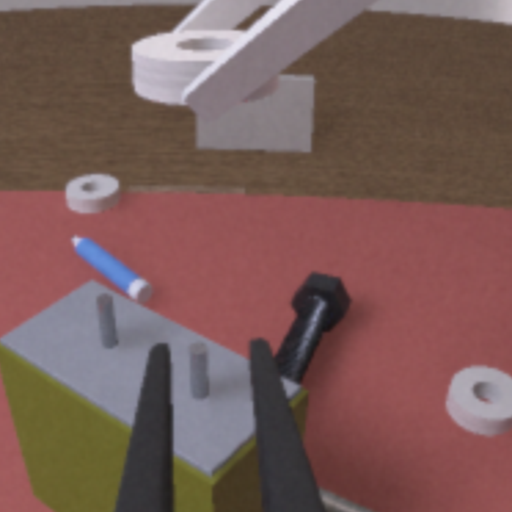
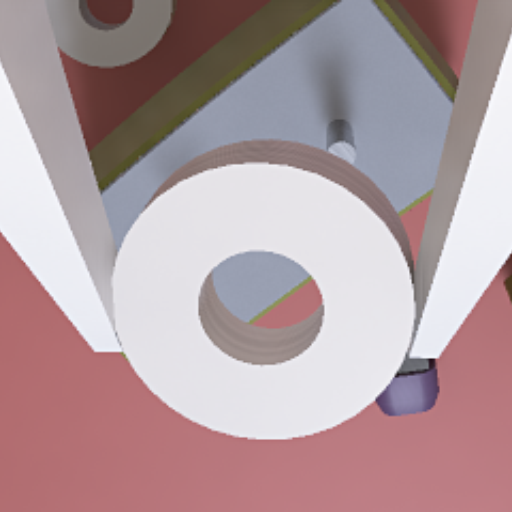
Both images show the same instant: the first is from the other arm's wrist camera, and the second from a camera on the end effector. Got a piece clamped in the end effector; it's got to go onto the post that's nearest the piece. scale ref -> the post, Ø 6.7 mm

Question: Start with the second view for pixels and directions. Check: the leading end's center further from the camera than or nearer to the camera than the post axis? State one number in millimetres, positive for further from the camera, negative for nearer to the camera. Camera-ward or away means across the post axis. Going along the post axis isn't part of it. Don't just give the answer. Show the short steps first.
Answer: The second view: leading end at (270, 275), post at (341, 155)
The first view: leading end at (207, 84), post at (198, 348)
Let g be the gap along the axis, d the offset away from the second view's camera, and s the offset to the right in the second view
s ≈ -12.7 mm
In the second view it looks 17.5 mm out along the axis: 0.28 g + 0.96 d + 0.09 s = 17.5
In the first view it looks 77.9 mm out along the axis: 0.77 g - 0.11 d - 0.63 s = 77.9
Solving: g = 89.8 mm, d = -6.8 mm
So: -6.8
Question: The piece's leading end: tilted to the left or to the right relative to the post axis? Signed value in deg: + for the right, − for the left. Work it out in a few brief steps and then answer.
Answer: Leading end at (270, 275)
10 mm back along its center line: (262, 301)
If it were straight, that would be at (267, 302)
The difference has a component of 5.0 px to the left
At about 6.95 px/mm, that's 5.0 / 6.95 = 0.7 mm
Its back end leans asin(0.7 / 10) = 4° that way, so its leading end points to the right
So: 4
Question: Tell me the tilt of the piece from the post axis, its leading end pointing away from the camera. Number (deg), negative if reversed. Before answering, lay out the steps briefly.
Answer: Leading end at (270, 275)
10 mm back along its center line: (262, 301)
If it were straight, that would be at (267, 302)
The difference has a component of 0.3 px nearer to the camera
At about 6.28 px/mm, that's 0.3 / 6.28 = 0.0 mm
Its back end leans asin(0.0 / 10) = 0° that way
So: 0
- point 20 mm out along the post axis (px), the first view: (197, 301)
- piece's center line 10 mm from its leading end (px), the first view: (206, 52)
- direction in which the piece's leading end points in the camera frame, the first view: [0.02, 0.83, 0.56]
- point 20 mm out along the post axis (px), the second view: (343, 181)
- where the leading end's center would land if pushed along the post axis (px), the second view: (286, 126)
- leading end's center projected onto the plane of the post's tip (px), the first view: (210, 323)
